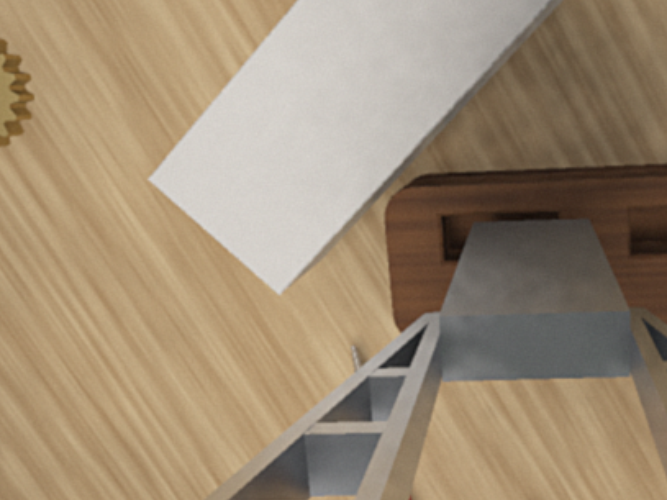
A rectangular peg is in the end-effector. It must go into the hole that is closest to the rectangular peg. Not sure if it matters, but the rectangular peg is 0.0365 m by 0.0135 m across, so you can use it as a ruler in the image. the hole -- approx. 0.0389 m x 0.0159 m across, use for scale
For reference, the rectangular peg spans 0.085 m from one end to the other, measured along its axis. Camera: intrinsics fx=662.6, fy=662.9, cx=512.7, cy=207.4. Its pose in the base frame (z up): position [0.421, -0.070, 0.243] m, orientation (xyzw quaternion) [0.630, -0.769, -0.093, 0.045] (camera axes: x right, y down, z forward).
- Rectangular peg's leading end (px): [531, 241]
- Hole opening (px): [500, 237]
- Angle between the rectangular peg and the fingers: 0°
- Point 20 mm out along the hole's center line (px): [495, 253]
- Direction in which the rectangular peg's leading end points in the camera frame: [0.02, -0.19, 0.98]
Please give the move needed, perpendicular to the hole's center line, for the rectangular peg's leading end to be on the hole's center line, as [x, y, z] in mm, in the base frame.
[1.5, 10.4, 0.0]
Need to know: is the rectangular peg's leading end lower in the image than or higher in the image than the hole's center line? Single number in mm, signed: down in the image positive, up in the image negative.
-0.6
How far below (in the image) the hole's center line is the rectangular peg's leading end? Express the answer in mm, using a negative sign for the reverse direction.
-0.6
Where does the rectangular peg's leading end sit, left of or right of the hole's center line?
Right
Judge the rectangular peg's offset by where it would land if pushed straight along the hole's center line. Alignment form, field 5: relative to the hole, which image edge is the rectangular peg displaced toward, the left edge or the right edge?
Right edge
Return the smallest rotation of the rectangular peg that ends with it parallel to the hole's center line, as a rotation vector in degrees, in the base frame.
[-2, 0, 0]
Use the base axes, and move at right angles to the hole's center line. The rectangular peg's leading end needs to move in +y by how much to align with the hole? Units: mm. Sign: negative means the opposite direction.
10.4
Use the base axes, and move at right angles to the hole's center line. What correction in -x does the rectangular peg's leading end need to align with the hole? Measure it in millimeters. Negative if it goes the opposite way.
-1.5
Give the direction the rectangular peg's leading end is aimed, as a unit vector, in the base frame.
[0.00, 0.03, -1.00]
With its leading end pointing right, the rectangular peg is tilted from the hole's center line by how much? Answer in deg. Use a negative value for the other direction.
-2
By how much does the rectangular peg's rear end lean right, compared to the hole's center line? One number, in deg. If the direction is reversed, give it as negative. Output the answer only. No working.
2
